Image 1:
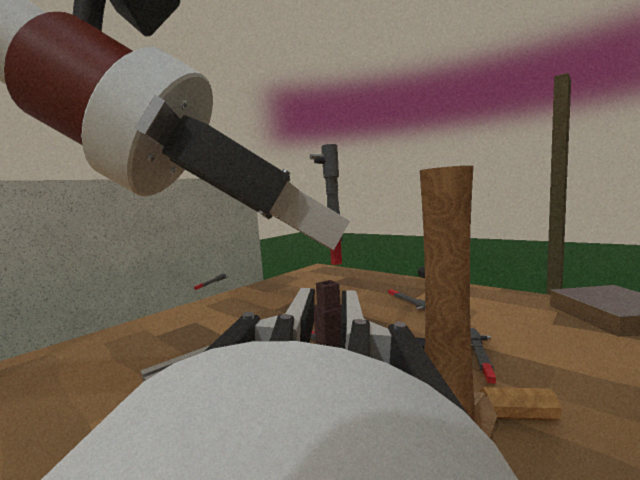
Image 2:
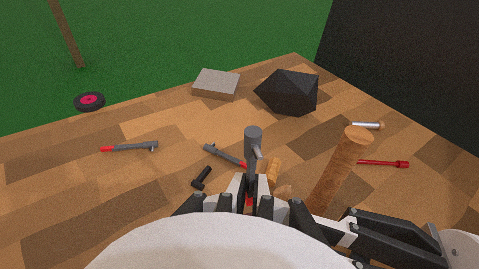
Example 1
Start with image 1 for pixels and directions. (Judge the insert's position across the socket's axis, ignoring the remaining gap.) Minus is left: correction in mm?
-7 mm
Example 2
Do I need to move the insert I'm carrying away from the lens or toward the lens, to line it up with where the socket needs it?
I need to move it toward the lens.
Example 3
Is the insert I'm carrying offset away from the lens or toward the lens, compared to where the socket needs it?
It's offset away from the lens.
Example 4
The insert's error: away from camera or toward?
Away from the camera.
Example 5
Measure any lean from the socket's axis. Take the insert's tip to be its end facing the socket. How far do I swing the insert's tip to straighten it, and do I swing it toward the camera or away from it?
4.3°, away from the camera
